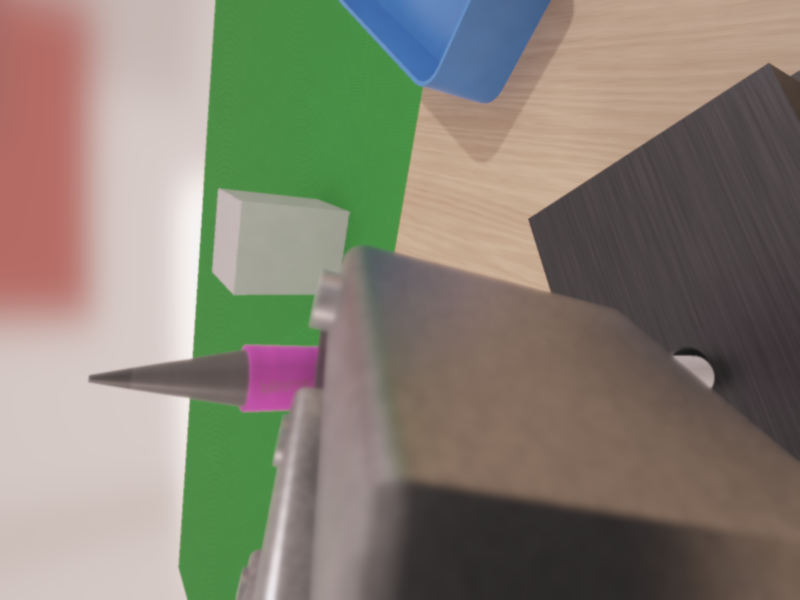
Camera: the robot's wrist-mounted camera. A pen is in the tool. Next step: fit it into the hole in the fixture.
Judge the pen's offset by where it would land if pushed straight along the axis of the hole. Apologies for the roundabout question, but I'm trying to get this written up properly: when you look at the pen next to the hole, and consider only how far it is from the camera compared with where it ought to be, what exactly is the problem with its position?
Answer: It's too close to the camera

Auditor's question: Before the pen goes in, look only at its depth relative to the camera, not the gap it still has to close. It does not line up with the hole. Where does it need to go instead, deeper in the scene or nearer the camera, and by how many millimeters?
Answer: Deeper in the scene, 3.5 mm

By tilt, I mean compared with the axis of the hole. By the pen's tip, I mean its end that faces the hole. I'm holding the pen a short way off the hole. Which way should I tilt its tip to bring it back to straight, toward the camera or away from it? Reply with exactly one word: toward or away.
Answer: away

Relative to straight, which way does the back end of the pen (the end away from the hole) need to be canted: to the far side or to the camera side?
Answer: Camera side

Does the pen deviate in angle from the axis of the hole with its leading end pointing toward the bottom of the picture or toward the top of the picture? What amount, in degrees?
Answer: down, 6°

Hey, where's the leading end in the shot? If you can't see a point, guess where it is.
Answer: (696, 375)

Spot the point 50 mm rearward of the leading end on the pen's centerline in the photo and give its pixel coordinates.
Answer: (530, 376)

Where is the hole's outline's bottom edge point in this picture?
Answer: (694, 388)

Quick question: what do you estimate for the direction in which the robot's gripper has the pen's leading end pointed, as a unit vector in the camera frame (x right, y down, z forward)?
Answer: [0.88, 0.07, 0.47]

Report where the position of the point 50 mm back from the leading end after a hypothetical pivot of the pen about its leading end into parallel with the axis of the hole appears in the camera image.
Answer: (555, 404)

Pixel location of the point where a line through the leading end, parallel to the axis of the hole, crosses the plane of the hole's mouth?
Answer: (705, 374)
